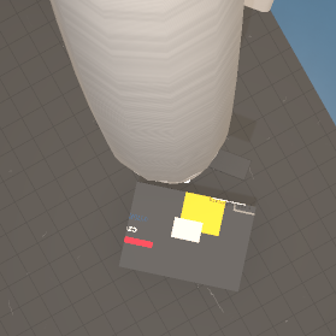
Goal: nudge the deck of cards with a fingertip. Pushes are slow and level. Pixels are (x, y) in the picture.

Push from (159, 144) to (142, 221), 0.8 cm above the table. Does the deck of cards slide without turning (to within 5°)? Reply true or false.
false
